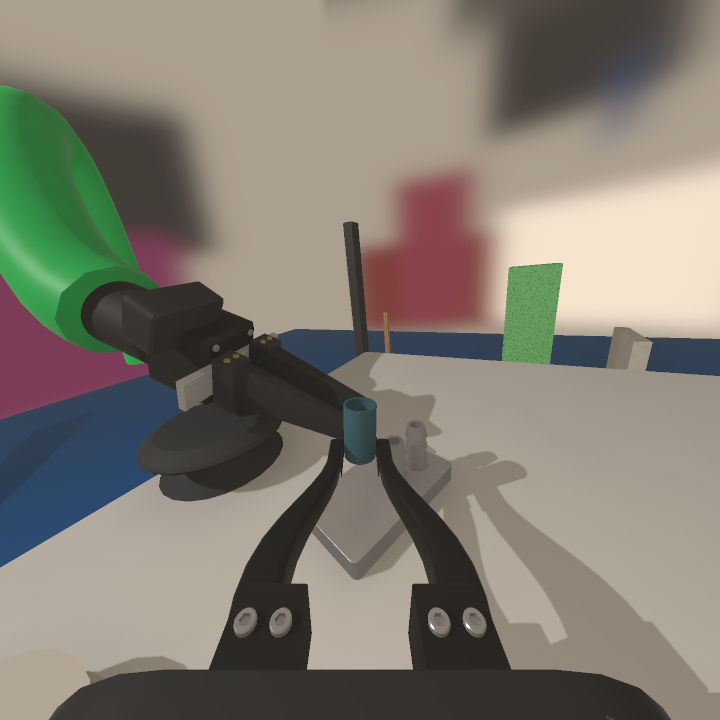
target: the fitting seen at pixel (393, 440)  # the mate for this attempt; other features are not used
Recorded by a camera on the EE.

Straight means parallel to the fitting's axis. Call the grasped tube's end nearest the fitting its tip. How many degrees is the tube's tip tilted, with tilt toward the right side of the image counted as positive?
-5.3°

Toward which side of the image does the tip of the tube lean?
Left

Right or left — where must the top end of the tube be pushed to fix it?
It must be pushed to the left.

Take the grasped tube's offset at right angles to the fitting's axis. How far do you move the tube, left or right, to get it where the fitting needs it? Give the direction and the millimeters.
19 mm right

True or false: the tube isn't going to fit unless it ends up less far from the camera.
False

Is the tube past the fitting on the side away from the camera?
No

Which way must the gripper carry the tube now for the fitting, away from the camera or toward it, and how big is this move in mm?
Away from the camera, 11 mm.
